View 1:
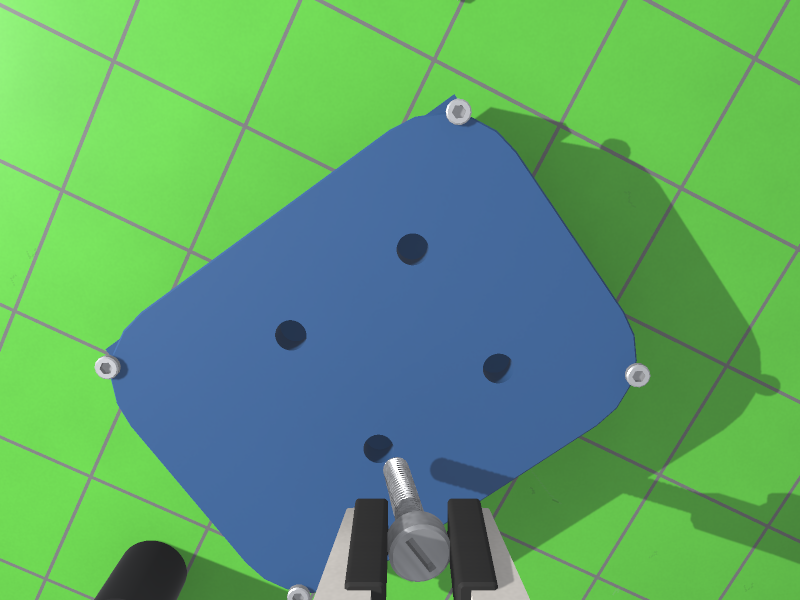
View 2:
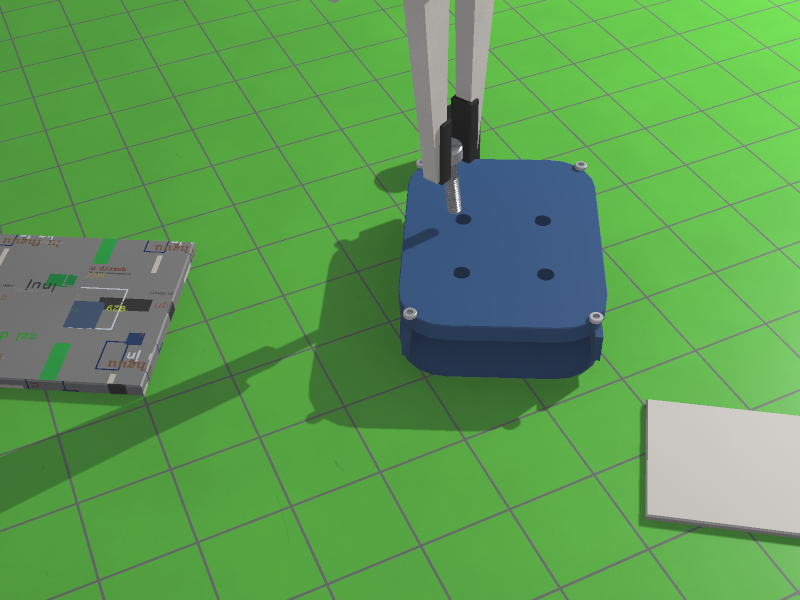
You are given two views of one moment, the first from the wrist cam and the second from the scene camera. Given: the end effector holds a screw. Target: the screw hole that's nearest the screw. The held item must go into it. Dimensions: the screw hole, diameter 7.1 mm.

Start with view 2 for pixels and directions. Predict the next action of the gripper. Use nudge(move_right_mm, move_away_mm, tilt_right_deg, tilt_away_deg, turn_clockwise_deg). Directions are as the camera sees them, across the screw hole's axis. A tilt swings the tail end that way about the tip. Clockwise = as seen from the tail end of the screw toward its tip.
nudge(3.7, 2.4, 5, 6, 0)
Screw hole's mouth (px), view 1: [378, 448]
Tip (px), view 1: [395, 468]
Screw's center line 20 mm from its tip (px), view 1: [408, 512]
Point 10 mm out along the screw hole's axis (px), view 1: [377, 467]
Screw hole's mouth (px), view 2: [463, 219]
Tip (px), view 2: [454, 209]
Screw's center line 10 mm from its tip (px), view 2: [452, 192]
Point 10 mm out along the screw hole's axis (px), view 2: [463, 200]
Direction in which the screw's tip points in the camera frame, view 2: [0.11, 0.64, 0.76]
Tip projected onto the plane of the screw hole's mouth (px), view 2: [454, 222]
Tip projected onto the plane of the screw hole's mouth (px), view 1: [396, 455]
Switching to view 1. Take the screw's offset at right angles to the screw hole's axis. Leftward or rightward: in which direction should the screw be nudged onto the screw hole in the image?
Leftward
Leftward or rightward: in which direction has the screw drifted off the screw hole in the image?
Rightward
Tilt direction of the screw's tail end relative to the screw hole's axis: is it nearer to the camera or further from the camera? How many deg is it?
0 degrees
